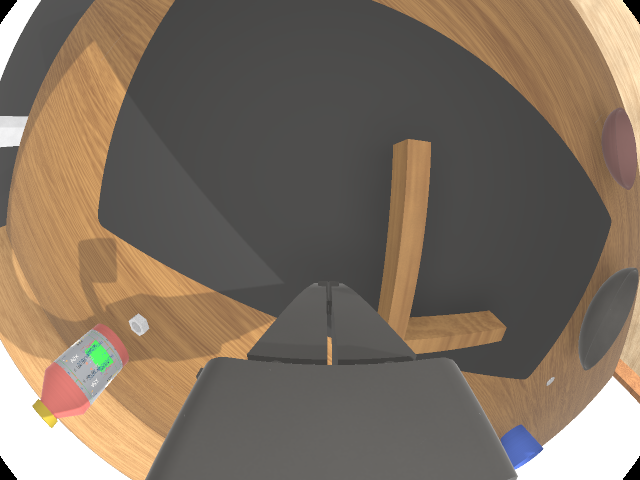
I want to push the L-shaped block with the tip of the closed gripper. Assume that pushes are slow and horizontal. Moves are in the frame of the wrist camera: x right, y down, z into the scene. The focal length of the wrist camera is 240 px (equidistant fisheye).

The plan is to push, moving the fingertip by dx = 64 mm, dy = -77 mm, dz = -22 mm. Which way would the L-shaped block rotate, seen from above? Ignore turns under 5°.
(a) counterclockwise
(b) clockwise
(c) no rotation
b

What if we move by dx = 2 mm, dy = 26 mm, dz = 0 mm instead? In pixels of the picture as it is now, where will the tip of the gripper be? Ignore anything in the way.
(330, 324)

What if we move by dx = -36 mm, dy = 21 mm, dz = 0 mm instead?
(276, 315)

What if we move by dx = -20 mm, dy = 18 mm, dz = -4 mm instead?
(298, 314)
